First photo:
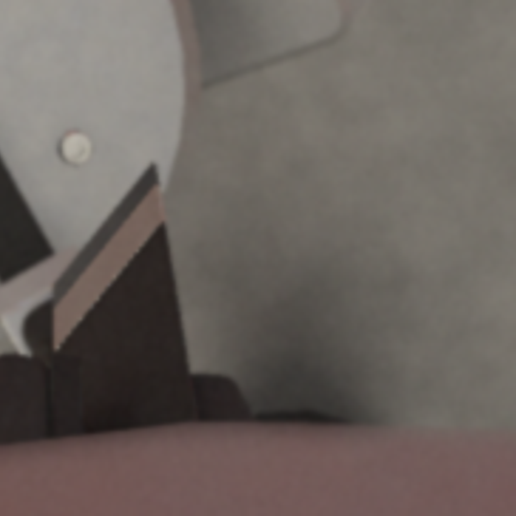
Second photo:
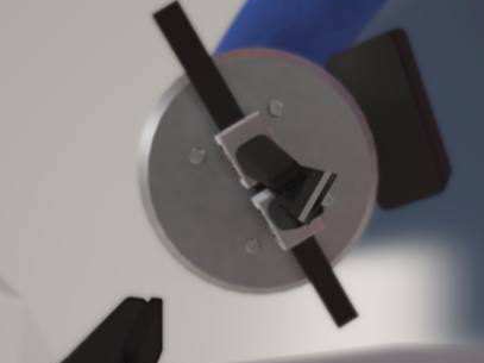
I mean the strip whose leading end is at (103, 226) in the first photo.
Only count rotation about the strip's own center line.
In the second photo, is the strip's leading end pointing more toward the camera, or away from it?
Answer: Toward
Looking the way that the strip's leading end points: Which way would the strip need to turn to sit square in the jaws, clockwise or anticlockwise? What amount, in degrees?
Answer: 29° anticlockwise
